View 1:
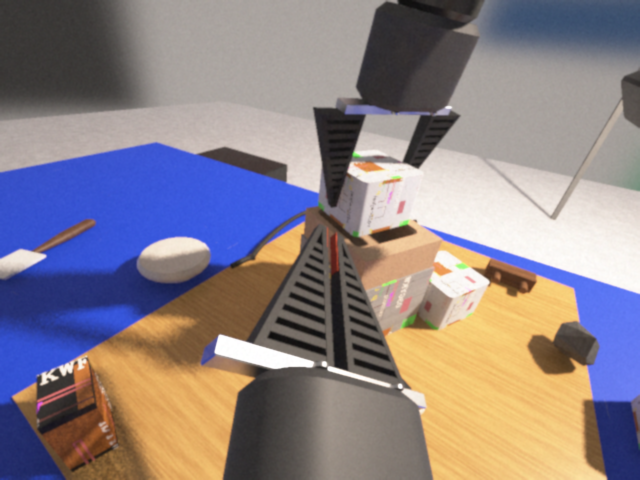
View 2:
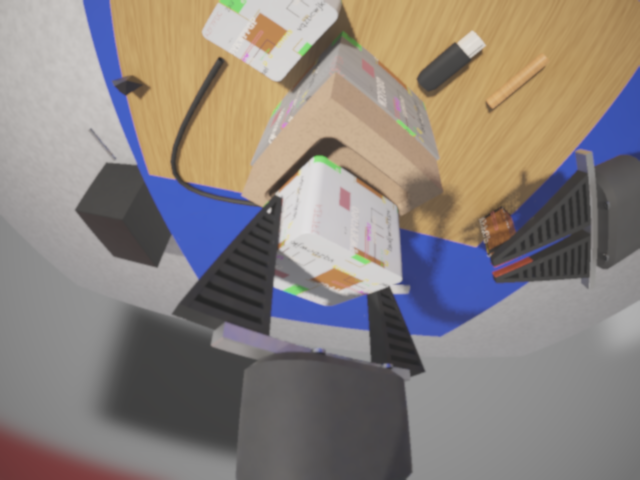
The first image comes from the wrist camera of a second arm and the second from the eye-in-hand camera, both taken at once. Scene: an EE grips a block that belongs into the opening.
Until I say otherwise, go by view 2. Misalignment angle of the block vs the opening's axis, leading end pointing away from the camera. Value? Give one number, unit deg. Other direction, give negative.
0
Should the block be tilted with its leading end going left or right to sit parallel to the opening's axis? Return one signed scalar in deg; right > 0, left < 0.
1
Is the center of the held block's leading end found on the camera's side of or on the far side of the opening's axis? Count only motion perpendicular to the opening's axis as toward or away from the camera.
far side
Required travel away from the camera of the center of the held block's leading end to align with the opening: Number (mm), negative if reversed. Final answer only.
-5.9
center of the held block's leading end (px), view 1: (362, 213)
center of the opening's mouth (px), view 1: (366, 221)
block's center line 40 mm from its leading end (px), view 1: (370, 168)
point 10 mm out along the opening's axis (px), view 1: (368, 210)
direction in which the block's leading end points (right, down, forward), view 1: [-0.09, 0.83, 0.55]
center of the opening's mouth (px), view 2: (336, 197)
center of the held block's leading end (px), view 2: (328, 208)
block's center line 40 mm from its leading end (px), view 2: (321, 272)
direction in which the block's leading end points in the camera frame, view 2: [0.10, -0.83, 0.55]
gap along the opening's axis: 4.0 mm
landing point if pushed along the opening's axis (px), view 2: (328, 203)
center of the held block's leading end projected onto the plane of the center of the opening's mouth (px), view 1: (361, 217)
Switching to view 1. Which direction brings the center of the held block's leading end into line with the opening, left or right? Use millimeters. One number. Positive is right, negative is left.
5.0
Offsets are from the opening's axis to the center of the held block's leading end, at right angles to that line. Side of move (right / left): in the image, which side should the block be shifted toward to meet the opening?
Right
